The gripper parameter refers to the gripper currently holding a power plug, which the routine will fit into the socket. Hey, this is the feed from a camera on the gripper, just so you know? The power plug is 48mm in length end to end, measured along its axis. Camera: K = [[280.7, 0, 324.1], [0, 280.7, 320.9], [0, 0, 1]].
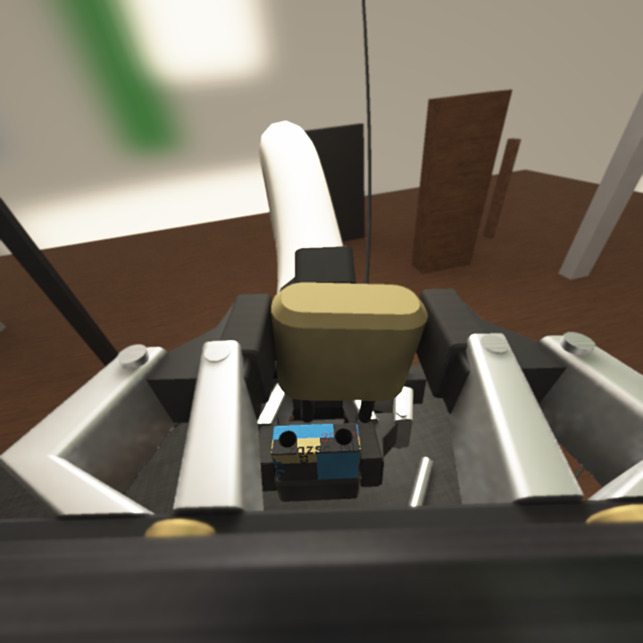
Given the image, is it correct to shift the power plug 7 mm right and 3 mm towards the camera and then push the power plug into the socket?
No. That move goes the wrong way. Tilt the power plug's back end 4 degrees left, pivoting on its tip. Shift the power plug 7 mm left and 3 mm towards the camera. Then slide it straight in.
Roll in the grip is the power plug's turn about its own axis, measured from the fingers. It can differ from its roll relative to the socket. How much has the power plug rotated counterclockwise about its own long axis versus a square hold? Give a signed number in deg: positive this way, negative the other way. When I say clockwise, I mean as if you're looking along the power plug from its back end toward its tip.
0
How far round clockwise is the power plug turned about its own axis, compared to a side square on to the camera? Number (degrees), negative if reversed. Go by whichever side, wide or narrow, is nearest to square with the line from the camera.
-9
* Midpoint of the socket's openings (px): (315, 438)
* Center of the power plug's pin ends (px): (335, 418)
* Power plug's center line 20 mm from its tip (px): (340, 378)
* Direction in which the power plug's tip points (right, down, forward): [-0.04, 0.78, 0.62]
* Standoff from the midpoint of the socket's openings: 7 mm
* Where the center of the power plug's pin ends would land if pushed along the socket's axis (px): (335, 428)
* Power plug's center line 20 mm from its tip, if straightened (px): (336, 378)
